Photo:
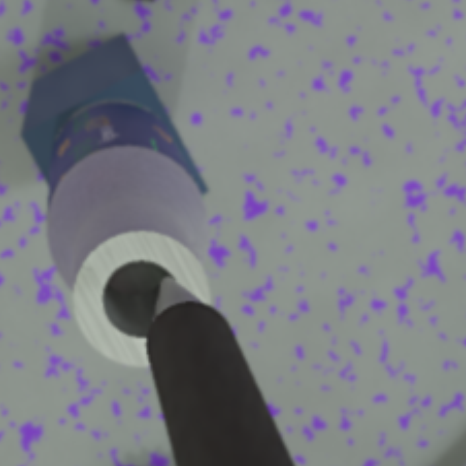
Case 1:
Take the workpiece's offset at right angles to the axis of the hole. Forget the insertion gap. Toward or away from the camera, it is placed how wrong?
Too much toward the camera
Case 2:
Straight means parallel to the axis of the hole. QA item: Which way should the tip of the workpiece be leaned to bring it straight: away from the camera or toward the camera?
The tip should be leaned 2° away from the camera.
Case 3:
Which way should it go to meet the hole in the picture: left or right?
Left
